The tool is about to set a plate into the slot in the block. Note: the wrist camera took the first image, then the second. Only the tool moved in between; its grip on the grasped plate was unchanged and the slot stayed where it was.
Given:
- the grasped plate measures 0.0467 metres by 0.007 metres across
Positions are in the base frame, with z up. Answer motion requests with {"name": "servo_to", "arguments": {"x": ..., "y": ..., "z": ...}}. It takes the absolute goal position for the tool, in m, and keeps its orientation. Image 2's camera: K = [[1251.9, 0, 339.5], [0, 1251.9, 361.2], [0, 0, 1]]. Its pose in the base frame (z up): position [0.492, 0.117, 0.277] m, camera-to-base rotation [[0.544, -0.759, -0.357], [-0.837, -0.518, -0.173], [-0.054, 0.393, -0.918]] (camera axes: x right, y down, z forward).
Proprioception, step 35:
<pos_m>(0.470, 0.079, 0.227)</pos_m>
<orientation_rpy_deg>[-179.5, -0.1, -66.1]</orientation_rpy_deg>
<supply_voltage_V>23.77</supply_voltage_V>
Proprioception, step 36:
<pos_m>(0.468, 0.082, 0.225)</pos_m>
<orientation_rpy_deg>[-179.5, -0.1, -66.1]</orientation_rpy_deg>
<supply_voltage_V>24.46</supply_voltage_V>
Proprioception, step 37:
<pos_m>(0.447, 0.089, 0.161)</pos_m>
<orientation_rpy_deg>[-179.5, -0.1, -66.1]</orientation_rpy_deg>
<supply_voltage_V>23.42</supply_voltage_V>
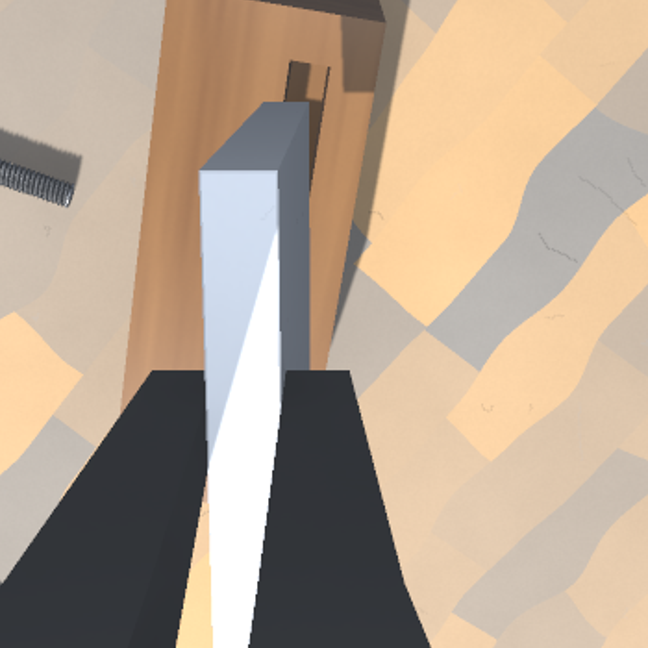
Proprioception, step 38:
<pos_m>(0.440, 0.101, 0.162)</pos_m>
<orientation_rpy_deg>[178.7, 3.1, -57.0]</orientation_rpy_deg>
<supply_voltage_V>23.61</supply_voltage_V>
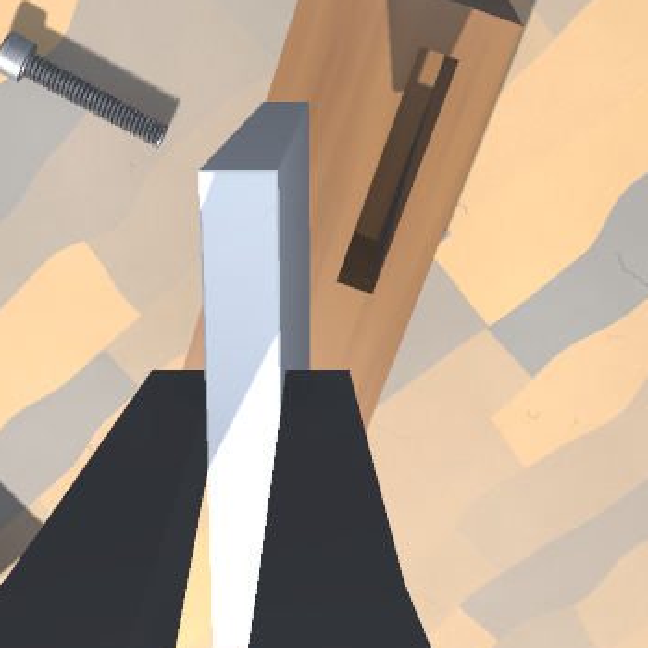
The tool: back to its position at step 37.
{"name": "servo_to", "arguments": {"x": 0.447, "y": 0.089, "z": 0.161}}
